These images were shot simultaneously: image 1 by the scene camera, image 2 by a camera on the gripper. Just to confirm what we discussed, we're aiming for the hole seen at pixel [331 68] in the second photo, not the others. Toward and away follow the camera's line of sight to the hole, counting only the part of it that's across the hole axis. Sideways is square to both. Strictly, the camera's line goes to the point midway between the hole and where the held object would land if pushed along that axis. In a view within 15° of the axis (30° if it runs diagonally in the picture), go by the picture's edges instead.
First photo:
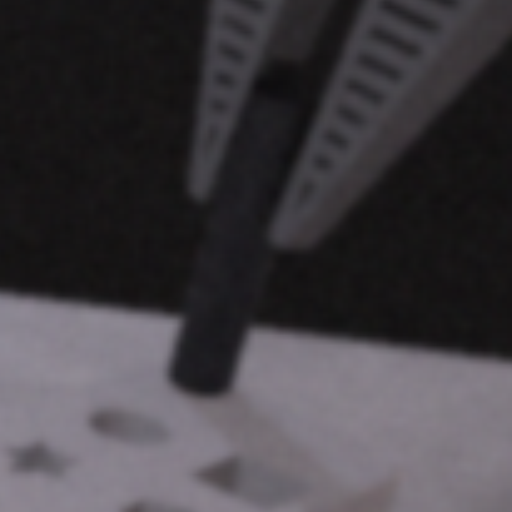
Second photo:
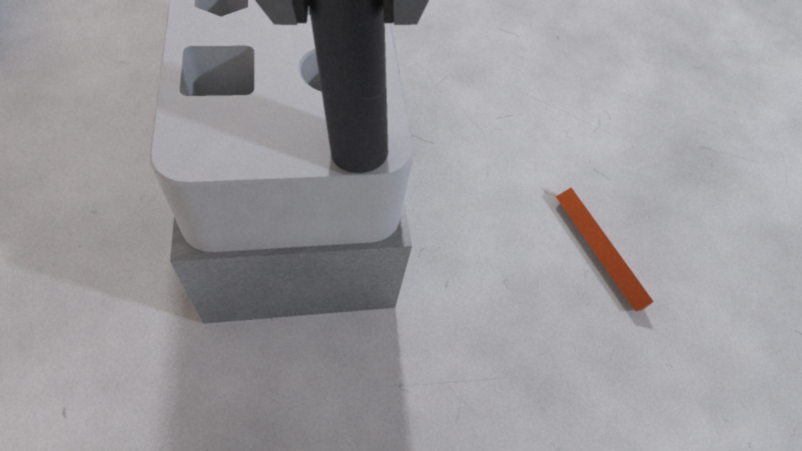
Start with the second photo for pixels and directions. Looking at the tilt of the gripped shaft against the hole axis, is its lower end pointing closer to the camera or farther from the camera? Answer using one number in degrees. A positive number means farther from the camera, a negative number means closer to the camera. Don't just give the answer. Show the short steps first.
If it were straight, the gripped shaft would be seen about 39° from end-on
It's seen about 44° from end-on
Its back end leans 44 - 39 = 5° farther from the camera, so its lower end points closer to the camera
Final answer: -5

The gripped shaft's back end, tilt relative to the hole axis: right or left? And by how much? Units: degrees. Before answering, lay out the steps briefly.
Lower end at [359, 151]
30 mm back along its center line: [350, 47]
If it were straight, that would be at [367, 57]
The difference has a component of 16.7 px left
At about 4.99 px/mm, that's 16.7 / 4.99 = 3.3 mm
Its back end leans asin(3.3 / 30) = 6° that way, so its lower end points right
Final answer: left, 6°

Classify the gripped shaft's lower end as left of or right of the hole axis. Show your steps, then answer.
Lower end at [359, 151], hole at [331, 68]
Gap along the axis ≈ 1.2 mm
Pushed straight in, it lands at [359, 154]
Its miss has a component of 30.8 px right
Scale that way ≈ 3.84 px/mm
Offset = 30.8 / 3.84 = 8.0 mm
Final answer: right

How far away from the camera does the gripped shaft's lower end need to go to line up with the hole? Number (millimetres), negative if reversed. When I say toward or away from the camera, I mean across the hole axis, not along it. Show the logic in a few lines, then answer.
The second photo: lower end at [359, 151], hole at [331, 68]
The first photo: lower end at [199, 379], hole at [131, 425]
Let g be the gap along the axis, d the offset away from the second photo's camera, and s the offset to the right in the second photo
s ≈ 8.0 mm
In the second photo it looks -19.4 mm out along the axis: 0.73 g + 0.68 d - 0.02 s = -19.4
In the first photo it looks 12.5 mm out along the axis: 0.91 g - 0.32 d + 0.25 s = 12.5
Solving: g = 1.2 mm, d = -29.5 mm
Final answer: 29.5
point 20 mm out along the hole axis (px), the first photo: [151, 338]
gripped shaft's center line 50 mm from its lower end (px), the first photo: [260, 175]
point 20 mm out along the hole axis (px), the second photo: [332, 6]
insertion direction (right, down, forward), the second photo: [-0.11, 0.52, 0.85]
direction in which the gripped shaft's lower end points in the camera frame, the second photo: [0.00, 0.59, 0.81]
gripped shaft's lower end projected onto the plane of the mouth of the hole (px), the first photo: [198, 384]

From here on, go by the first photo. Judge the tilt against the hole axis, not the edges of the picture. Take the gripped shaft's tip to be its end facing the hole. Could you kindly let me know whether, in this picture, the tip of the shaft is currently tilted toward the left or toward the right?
The tip is tilted toward the left.

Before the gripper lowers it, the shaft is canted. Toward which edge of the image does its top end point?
Right
